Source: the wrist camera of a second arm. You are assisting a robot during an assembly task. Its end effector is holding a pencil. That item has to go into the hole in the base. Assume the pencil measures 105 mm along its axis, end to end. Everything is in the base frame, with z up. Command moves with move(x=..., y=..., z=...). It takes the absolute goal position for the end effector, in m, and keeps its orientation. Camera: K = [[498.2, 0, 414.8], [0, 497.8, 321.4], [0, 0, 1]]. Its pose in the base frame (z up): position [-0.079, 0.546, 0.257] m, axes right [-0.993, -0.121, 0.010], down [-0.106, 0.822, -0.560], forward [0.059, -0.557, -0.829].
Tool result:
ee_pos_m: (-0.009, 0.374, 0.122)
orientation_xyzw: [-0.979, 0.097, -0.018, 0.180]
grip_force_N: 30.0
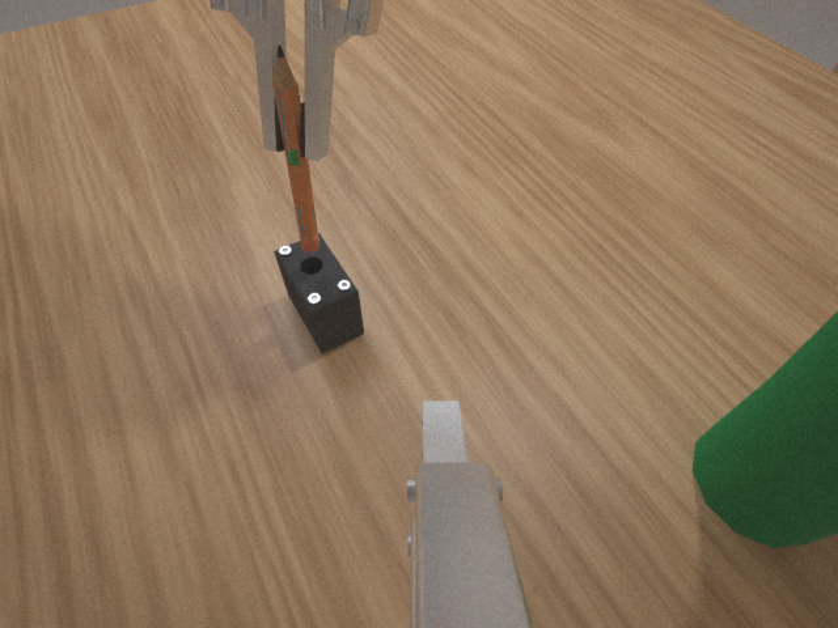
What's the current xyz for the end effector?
(-0.009, 0.374, 0.122)
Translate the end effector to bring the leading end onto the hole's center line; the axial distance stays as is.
move(x=-0.007, y=0.373, z=0.122)
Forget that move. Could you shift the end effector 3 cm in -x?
move(x=-0.039, y=0.374, z=0.122)
